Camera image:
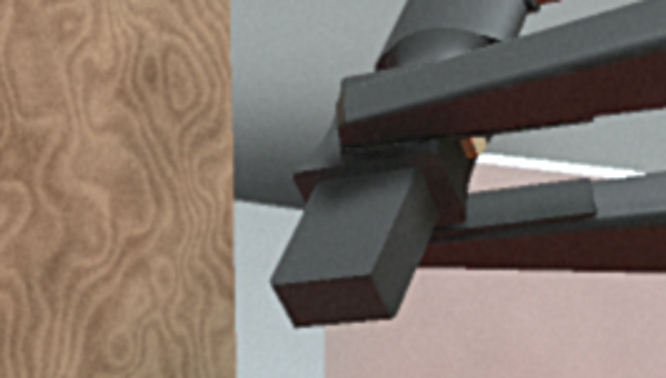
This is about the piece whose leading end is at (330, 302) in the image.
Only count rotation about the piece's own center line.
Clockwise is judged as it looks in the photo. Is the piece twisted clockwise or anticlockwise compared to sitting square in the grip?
anticlockwise
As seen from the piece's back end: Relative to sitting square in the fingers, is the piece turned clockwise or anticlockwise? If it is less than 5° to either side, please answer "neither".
clockwise
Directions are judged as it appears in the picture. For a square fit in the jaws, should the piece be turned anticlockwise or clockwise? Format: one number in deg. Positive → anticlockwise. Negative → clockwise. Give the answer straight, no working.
-15
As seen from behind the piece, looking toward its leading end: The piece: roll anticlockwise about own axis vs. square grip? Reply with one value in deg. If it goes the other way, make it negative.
-15
